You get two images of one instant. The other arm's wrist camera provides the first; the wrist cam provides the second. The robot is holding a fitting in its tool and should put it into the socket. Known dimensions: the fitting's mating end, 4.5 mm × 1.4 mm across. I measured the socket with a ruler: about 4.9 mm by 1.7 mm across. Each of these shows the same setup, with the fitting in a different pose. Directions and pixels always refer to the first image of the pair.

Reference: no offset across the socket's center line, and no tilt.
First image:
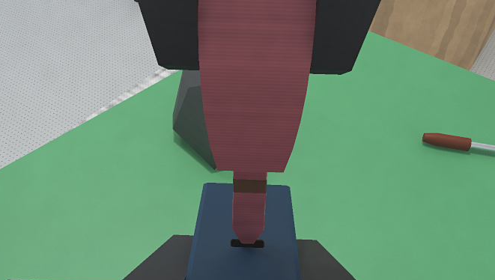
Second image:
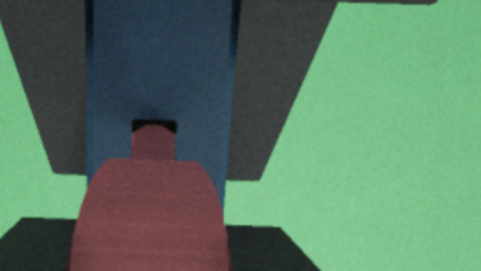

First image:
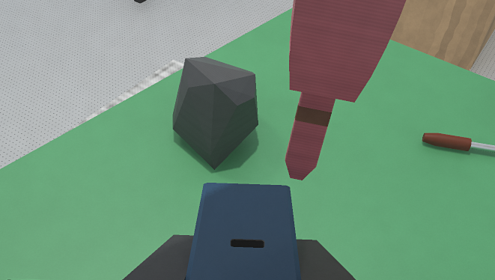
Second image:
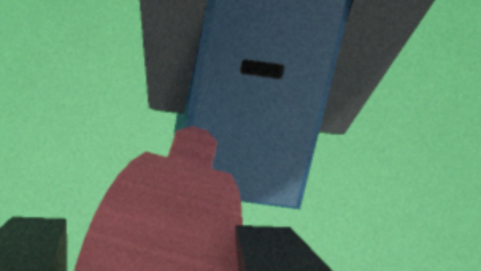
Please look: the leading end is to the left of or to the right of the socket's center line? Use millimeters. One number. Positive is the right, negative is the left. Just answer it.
6.4

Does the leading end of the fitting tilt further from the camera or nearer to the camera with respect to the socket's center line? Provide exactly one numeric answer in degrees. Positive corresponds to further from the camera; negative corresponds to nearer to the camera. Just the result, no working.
-2

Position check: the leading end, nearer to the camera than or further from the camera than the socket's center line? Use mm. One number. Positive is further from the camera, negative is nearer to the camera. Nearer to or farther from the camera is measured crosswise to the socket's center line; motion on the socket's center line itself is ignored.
4.9

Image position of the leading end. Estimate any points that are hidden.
(296, 178)

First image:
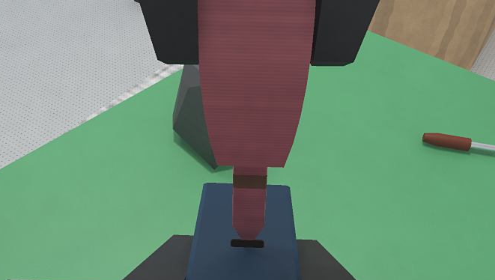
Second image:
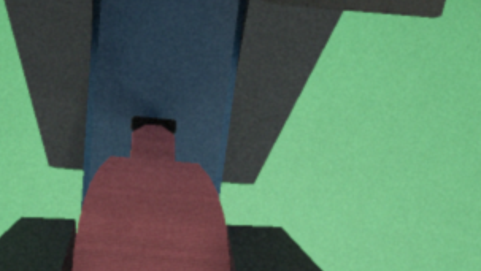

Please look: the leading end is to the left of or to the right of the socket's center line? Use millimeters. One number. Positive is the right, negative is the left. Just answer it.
0.0

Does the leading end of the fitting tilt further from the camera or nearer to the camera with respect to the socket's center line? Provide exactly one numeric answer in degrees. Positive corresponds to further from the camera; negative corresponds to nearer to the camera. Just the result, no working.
0

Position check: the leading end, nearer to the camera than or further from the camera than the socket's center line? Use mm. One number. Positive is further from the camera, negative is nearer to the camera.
-0.1

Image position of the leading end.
(247, 238)

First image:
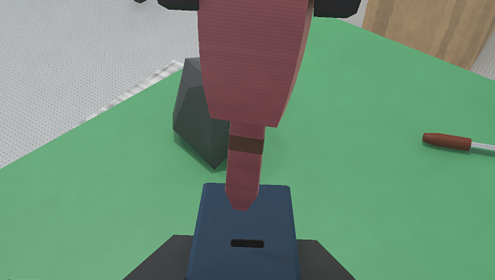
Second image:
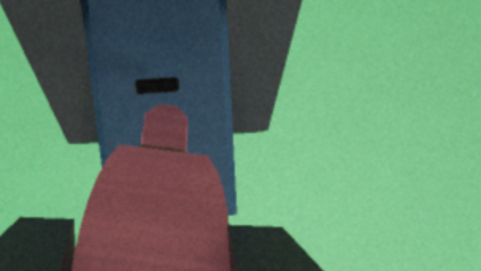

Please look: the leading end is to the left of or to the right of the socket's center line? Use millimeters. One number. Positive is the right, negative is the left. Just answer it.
-1.2

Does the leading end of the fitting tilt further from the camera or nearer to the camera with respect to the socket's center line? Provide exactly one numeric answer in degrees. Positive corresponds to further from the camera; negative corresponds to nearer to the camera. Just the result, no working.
-5

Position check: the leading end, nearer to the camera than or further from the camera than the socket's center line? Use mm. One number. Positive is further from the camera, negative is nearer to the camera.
0.0

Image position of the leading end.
(240, 209)

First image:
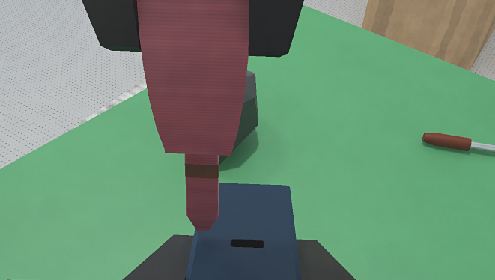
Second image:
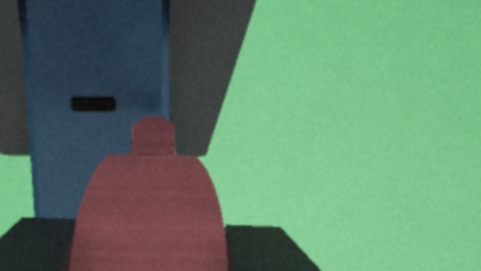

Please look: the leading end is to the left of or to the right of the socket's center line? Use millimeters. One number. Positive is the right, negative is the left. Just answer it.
-6.6

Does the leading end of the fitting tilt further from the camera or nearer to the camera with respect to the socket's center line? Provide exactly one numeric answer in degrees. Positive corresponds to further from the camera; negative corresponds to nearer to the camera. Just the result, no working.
-2

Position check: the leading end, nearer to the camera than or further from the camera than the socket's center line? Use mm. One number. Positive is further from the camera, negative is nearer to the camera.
1.4

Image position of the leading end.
(202, 229)

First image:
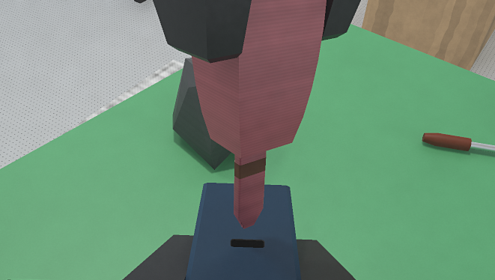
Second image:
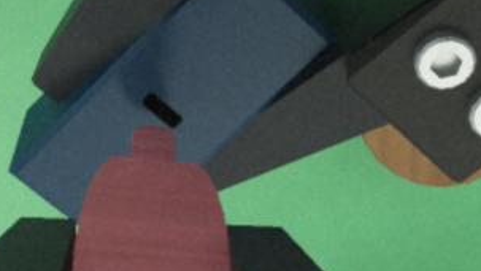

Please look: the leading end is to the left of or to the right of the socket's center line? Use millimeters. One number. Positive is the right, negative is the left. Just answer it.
0.0

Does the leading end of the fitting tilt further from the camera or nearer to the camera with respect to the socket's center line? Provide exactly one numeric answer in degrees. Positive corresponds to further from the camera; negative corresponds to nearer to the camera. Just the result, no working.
0

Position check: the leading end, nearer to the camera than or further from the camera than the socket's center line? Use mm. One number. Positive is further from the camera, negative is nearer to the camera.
1.4

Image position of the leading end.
(247, 225)
